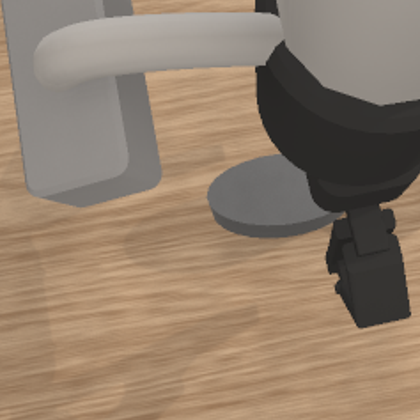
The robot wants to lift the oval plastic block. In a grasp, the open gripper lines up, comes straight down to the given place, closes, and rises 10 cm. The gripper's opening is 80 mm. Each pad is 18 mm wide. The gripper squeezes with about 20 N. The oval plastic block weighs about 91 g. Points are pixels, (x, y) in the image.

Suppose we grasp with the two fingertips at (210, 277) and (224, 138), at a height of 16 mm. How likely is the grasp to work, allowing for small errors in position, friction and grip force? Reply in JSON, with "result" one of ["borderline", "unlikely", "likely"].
{"result": "borderline"}
